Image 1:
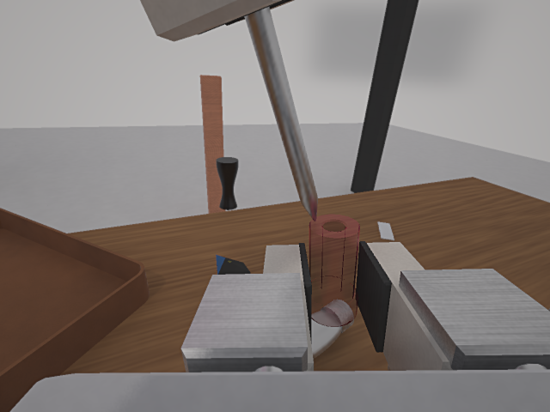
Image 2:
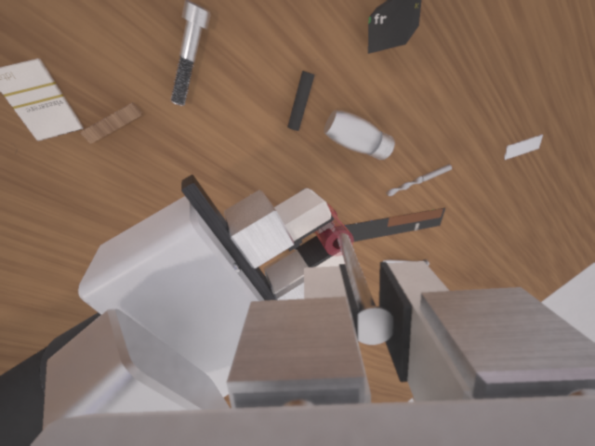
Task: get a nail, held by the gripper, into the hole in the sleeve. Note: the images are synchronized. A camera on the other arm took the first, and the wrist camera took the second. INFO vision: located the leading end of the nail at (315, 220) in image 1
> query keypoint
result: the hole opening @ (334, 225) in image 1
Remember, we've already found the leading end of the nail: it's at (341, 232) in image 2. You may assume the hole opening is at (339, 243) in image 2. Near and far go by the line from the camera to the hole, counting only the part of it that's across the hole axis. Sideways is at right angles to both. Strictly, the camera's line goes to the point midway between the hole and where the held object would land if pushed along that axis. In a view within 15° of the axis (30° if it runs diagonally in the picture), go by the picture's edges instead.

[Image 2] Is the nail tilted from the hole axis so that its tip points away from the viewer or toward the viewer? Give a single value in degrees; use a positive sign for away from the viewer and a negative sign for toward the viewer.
16
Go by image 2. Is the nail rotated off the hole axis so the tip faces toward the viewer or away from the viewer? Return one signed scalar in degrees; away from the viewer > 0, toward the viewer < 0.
16
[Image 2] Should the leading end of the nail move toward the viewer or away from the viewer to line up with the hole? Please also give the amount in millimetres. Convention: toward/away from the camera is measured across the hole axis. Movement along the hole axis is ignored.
4.6 mm away
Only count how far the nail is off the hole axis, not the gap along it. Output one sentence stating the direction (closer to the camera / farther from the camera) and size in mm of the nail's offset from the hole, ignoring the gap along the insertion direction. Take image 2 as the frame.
The nail is 4.6 mm closer to the camera.
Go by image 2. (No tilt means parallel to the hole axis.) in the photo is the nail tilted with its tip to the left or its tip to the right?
right
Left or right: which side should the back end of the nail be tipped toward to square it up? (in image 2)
Right
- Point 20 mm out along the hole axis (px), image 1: (337, 156)
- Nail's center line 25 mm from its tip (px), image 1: (293, 143)
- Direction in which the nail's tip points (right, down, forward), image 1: [0.29, 0.78, 0.55]
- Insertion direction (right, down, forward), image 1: [0.05, 0.90, 0.43]
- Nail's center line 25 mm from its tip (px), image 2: (349, 255)
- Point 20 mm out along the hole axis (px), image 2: (357, 267)
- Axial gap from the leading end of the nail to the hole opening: 0.3 mm
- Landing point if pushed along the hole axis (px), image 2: (341, 232)
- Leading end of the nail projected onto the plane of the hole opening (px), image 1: (315, 221)
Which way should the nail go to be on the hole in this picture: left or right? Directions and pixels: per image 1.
right
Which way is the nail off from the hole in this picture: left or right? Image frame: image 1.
left
